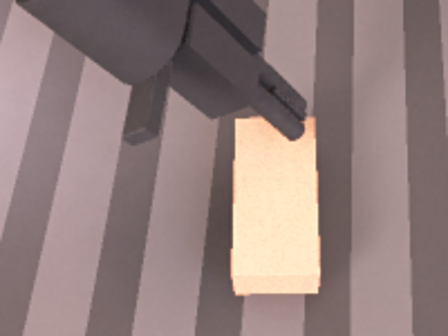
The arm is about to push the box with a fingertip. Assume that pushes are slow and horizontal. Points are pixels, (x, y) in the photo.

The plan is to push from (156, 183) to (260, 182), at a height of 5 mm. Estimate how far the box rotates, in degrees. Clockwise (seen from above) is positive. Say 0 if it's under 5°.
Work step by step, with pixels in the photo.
In the photo, it goes mostly right.
The center of mass is at (275, 203). Projected to the push's height, it's at (275, 209).
The push's line passes above the center of mass.
Pushing right, above the center of mass, turns it clockwise.
Answer: 16
